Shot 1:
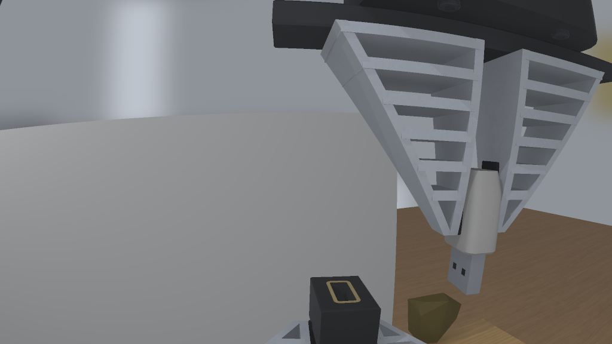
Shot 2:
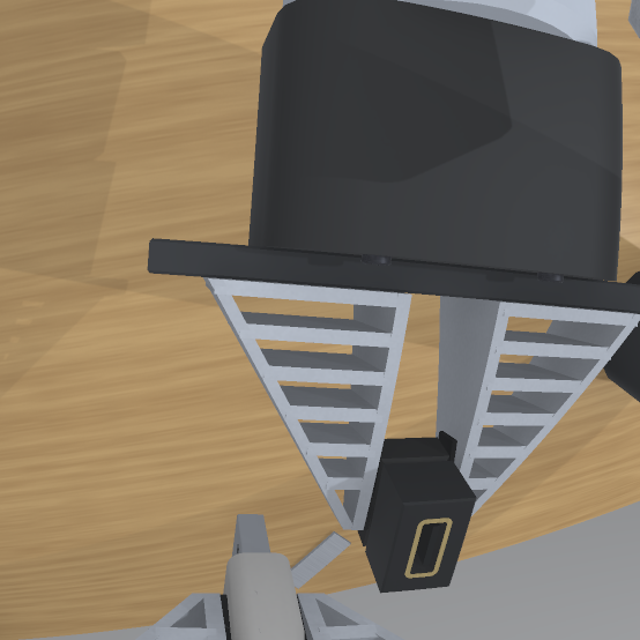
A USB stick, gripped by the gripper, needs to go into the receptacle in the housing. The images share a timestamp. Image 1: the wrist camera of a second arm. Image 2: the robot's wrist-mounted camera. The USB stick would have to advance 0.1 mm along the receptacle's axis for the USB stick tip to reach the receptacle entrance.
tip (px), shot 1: (462, 286)
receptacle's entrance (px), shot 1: (342, 291)
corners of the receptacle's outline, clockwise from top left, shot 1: (329, 282), (346, 281), (357, 300), (337, 301)
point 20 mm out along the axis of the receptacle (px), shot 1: (346, 218)
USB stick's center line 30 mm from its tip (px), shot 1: (474, 181)
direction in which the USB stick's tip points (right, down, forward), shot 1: [-0.03, 1.00, 0.08]
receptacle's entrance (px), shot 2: (428, 548)
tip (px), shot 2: (246, 540)
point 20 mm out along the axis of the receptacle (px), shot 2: (464, 624)
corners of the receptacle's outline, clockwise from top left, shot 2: (423, 523), (447, 521), (433, 572), (409, 574)
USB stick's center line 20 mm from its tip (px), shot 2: (258, 624)
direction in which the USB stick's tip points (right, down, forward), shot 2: [-0.04, -0.34, 0.94]
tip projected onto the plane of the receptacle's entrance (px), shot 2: (246, 539)
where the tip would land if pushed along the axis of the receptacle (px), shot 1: (462, 287)
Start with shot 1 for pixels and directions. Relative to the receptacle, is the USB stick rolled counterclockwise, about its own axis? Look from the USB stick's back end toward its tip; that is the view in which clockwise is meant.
no
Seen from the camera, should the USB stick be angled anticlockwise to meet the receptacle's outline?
Yes
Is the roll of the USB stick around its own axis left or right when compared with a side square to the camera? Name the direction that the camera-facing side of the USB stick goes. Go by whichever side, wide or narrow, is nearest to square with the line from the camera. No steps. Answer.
right
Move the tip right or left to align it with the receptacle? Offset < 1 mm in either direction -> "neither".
left
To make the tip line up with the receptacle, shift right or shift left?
left
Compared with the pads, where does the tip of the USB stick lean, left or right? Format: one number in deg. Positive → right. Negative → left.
0
